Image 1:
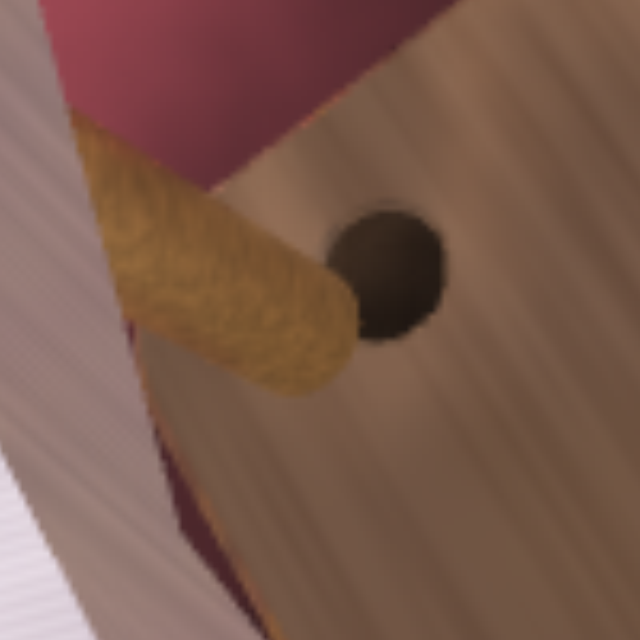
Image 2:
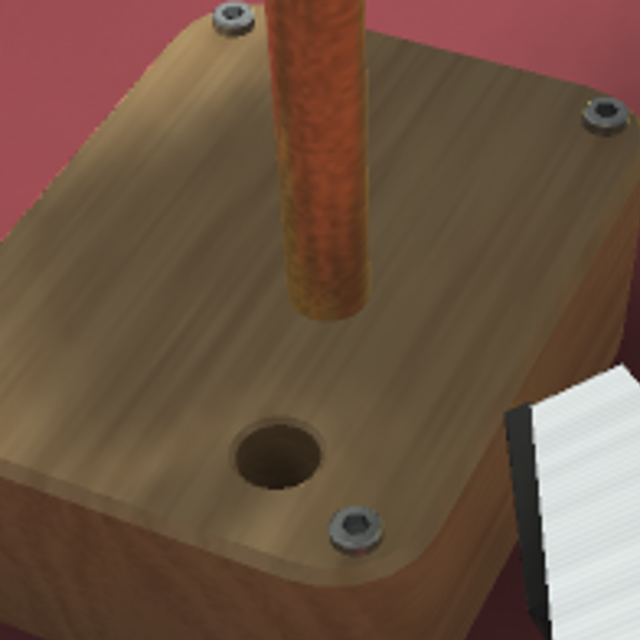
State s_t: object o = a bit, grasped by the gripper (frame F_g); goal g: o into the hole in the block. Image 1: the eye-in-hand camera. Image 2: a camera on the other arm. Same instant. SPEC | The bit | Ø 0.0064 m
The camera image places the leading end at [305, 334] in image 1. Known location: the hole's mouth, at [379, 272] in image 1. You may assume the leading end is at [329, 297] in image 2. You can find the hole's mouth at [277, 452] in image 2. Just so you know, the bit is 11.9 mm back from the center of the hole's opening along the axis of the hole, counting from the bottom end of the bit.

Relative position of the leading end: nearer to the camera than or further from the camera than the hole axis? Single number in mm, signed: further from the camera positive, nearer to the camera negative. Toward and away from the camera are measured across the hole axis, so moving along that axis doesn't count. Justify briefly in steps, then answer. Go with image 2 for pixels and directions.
Image 2: leading end at [329, 297], hole at [277, 452]
Image 1: leading end at [305, 334], hole at [379, 272]
Let g be the gap along the axis, d the offset away from image 2's camera, and s the offset to the right in image 2
s ≈ 5.0 mm
In image 2 it looks 11.3 mm out along the axis: 0.68 g + 0.73 d - 0.02 s = 11.3
In image 1 it looks 1.3 mm out along the axis: 0.48 g - 0.87 d - 0.12 s = 1.3
Solving: g = 12.0 mm, d = 4.4 mm
So: 4.4
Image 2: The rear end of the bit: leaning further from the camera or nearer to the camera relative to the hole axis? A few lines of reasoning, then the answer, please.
Leading end at [329, 297]
20 mm back along its center line: [318, 72]
If it were straight, that would be at [316, 64]
The difference has a component of 7.9 px nearer to the camera
At about 9.33 px/mm, that's 7.9 / 9.33 = 0.8 mm
Its rear end leans asin(0.8 / 20) = 2° that way, so its leading end points further from the camera
So: nearer
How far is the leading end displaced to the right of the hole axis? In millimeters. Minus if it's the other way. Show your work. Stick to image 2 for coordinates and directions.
Leading end at [329, 297], hole at [277, 452]
Gap along the axis ≈ 11.9 mm
Pushed straight in, it lands at [334, 408]
Its miss has a component of 60.3 px to the right
Scale that way ≈ 12.05 px/mm
Offset = 60.3 / 12.05 = 5.0 mm
So: 5.0
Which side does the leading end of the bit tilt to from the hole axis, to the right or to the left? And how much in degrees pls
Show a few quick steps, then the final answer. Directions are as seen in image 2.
Leading end at [329, 297]
20 mm back along its center line: [318, 72]
If it were straight, that would be at [316, 64]
The difference has a component of 0.8 px to the right
At about 15.07 px/mm, that's 0.8 / 15.07 = 0.1 mm
Its rear end leans asin(0.1 / 20) = 0° that way
So: 0 deg
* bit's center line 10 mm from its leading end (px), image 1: [199, 274]
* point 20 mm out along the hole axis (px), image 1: [202, 153]
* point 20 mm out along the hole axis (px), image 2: [258, 258]
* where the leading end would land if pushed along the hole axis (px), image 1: [404, 392]
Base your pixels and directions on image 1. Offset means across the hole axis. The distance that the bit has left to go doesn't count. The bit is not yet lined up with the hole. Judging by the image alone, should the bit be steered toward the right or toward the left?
Toward the left
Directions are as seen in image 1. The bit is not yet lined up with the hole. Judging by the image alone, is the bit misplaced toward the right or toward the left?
Toward the right
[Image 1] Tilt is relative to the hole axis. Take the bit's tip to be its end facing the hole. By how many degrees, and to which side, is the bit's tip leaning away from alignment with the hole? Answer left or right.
2 degrees, right
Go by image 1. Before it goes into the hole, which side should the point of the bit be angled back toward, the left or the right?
It should be angled back toward the left.
